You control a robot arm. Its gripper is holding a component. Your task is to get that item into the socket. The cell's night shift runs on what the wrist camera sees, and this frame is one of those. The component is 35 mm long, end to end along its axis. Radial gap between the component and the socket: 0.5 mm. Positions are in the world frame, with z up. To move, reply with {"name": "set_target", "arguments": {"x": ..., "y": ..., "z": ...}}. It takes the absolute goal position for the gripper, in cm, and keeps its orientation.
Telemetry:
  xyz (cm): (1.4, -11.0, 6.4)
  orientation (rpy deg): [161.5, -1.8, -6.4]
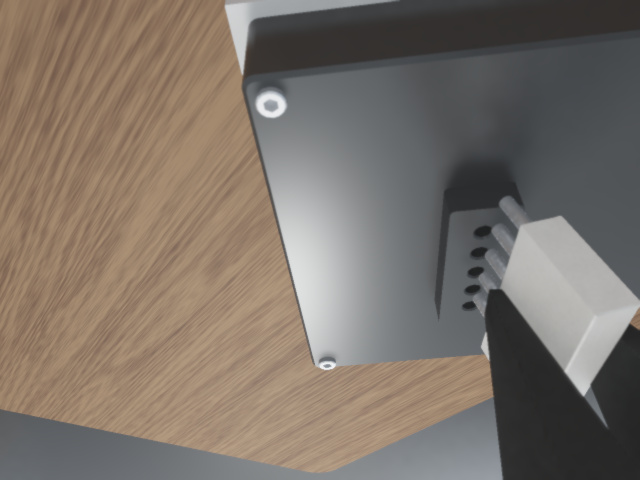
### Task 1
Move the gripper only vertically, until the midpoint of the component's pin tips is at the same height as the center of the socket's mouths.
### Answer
{"name": "set_target", "arguments": {"x": 1.4, "y": -11.0, "z": 6.0}}
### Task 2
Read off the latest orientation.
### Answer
[161.5, -1.8, -6.4]
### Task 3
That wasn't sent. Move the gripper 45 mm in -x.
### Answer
{"name": "set_target", "arguments": {"x": -3.1, "y": -11.0, "z": 6.4}}
